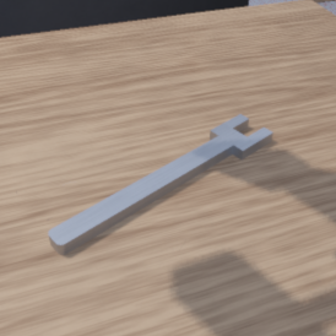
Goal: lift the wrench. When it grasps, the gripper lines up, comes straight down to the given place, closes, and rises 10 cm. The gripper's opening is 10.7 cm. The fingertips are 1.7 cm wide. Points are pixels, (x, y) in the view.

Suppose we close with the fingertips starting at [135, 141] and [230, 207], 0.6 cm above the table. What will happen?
It's held firmly, and lifts cleanly.
